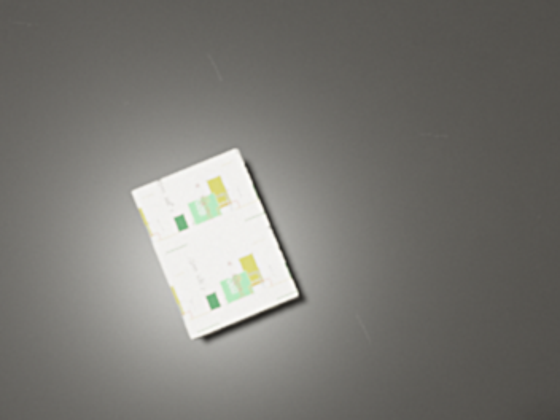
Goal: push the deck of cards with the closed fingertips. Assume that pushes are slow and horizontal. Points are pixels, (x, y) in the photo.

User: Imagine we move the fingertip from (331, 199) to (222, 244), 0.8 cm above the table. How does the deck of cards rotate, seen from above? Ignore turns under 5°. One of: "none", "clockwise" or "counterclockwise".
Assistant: none
